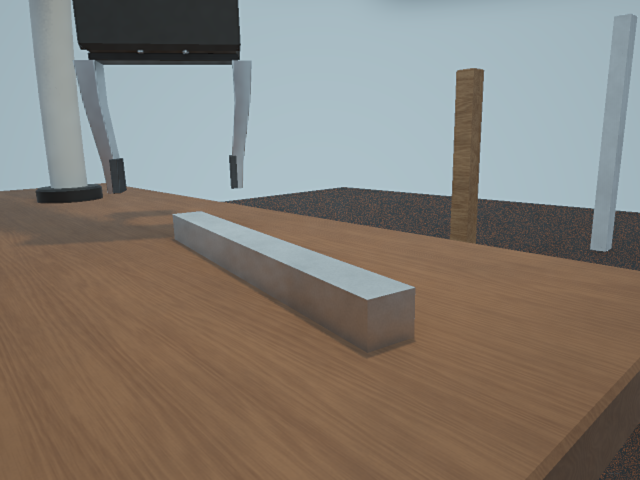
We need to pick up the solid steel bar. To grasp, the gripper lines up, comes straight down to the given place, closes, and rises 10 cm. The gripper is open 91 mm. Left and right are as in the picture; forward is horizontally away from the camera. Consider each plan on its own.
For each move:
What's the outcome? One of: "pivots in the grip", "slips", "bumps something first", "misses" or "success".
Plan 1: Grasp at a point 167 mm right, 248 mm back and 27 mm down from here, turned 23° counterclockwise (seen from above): misses
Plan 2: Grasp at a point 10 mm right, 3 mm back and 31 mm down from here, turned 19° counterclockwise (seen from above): pivots in the grip
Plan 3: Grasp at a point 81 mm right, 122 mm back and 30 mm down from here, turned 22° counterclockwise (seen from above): success
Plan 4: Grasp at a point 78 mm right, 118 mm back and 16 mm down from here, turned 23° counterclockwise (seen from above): misses
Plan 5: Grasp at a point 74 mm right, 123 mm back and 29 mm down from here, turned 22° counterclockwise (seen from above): success
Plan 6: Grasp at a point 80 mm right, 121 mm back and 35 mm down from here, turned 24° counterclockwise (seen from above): success
